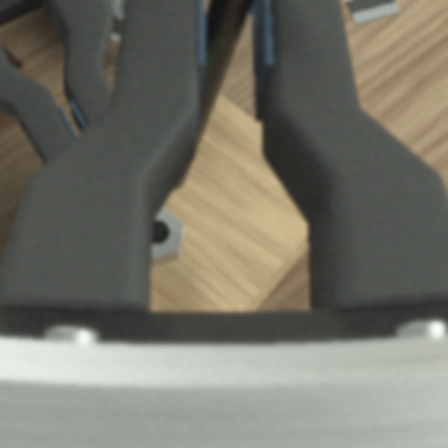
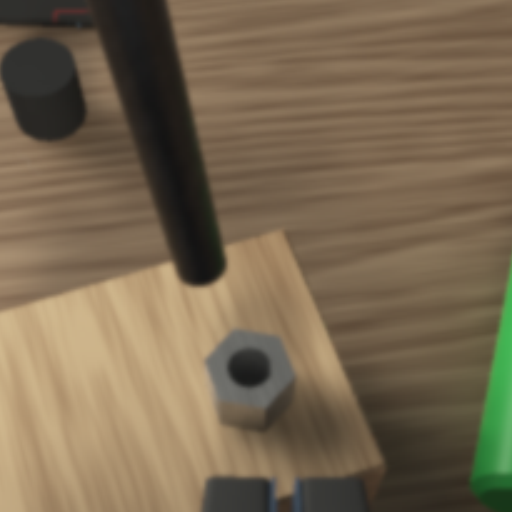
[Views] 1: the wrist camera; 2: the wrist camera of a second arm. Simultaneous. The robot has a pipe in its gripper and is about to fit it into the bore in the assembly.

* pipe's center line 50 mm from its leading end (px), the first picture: (207, 71)
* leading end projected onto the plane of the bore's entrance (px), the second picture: (212, 376)
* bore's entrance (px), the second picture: (249, 367)

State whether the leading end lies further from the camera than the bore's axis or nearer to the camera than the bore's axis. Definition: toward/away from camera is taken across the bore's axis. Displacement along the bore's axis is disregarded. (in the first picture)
further

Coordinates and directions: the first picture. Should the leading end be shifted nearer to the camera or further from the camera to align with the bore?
nearer
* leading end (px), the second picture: (201, 265)

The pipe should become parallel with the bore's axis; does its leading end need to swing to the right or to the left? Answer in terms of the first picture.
right

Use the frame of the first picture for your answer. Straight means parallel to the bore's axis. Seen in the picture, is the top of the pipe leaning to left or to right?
right
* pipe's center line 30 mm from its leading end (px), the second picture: (139, 46)
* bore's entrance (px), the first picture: (156, 232)
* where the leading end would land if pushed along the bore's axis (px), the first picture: (173, 216)

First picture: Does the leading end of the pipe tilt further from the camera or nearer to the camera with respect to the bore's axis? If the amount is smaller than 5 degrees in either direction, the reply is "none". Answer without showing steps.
none
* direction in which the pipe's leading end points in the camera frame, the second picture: [0.11, 0.40, 0.91]
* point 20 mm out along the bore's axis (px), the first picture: (154, 207)
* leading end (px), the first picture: (172, 177)

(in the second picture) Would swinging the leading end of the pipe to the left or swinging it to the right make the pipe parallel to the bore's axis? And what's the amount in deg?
left, 6 degrees
